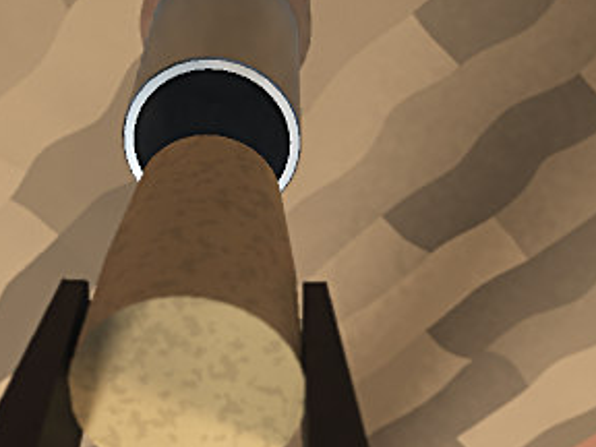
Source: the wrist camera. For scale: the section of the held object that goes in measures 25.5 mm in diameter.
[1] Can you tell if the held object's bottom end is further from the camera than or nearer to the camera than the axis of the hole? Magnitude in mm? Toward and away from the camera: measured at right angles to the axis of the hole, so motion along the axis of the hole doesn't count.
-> 1 mm nearer
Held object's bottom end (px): (209, 202)
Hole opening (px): (211, 144)
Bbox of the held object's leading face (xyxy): [137, 135, 281, 263]
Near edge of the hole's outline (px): (220, 69)
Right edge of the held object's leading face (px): (280, 211)
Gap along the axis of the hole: 22 mm
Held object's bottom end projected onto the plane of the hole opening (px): (216, 138)
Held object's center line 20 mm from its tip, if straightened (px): (200, 274)
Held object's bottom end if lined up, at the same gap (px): (203, 208)
